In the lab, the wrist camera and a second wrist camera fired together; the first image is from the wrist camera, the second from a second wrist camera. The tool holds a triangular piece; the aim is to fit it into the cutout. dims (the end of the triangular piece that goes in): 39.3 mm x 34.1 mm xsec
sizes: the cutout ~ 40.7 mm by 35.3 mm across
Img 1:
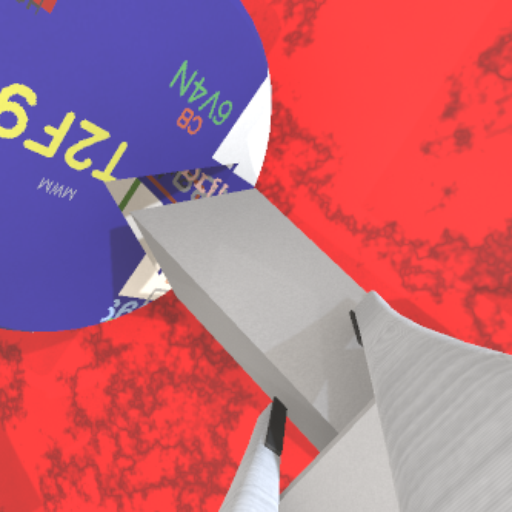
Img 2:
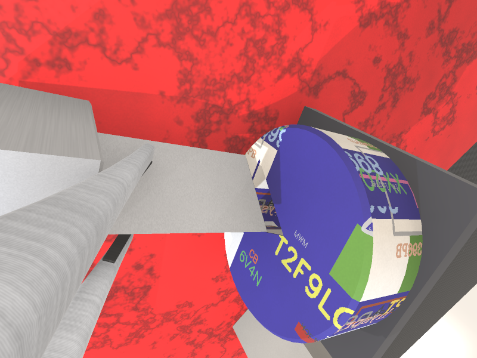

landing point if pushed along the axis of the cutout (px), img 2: (256, 202)
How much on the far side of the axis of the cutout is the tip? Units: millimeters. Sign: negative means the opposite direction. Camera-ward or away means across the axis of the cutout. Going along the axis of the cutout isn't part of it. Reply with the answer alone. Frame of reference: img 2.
0
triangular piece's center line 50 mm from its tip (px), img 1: (315, 363)
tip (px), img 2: (244, 202)
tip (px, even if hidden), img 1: (188, 232)
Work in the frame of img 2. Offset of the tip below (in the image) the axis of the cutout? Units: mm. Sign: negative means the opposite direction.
-1
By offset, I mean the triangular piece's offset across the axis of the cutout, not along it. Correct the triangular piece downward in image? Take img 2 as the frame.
Yes
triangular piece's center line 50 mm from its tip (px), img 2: (138, 197)
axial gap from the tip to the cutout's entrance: 7 mm
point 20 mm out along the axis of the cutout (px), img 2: (221, 204)
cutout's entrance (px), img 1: (171, 210)
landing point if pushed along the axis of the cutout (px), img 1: (171, 215)
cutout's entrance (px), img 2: (256, 206)
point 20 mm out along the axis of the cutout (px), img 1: (218, 259)
